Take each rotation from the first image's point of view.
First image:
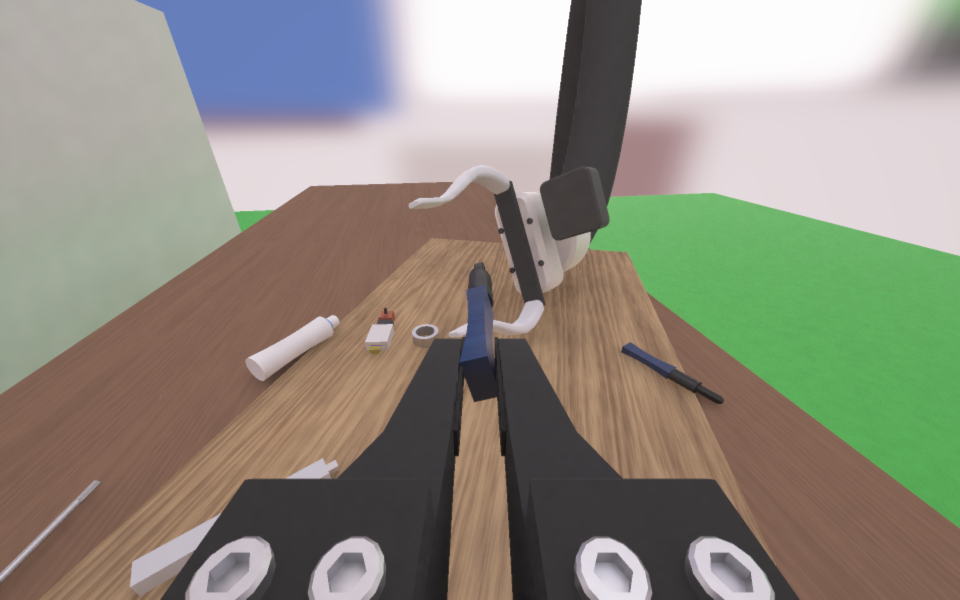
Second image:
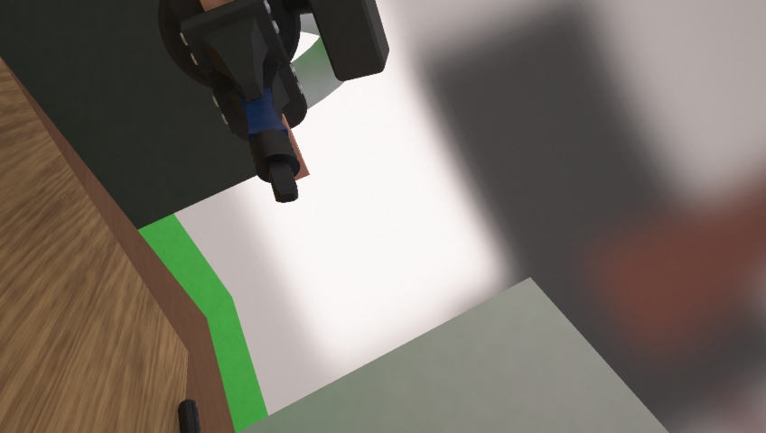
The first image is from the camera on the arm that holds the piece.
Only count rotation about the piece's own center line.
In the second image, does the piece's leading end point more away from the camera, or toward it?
toward
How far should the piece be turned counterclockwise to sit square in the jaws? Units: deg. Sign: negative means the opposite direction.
-16
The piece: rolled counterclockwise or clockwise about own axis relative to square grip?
counterclockwise
